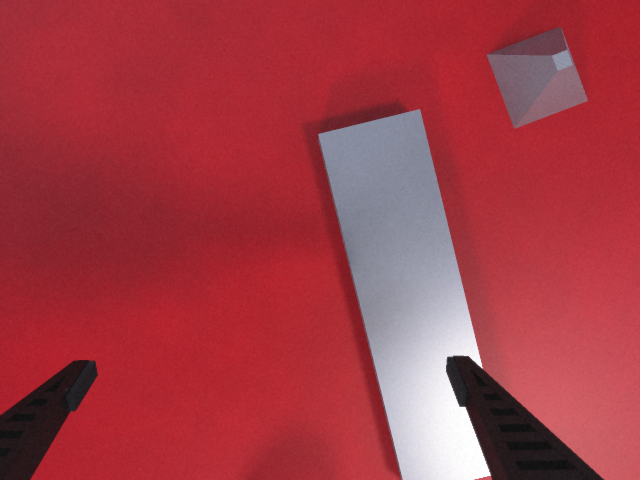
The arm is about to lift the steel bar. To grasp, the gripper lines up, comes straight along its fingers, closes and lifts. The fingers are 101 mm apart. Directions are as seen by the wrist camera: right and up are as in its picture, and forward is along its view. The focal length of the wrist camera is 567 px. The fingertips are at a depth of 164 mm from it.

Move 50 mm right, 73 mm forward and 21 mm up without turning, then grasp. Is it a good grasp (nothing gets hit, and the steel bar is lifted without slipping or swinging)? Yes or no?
Yes
